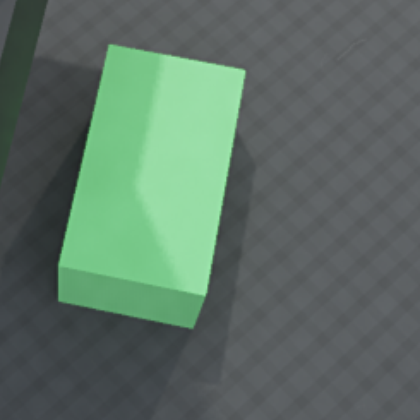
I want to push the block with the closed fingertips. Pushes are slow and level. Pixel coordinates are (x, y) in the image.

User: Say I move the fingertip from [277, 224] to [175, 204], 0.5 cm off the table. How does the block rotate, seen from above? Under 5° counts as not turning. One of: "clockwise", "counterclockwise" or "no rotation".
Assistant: no rotation
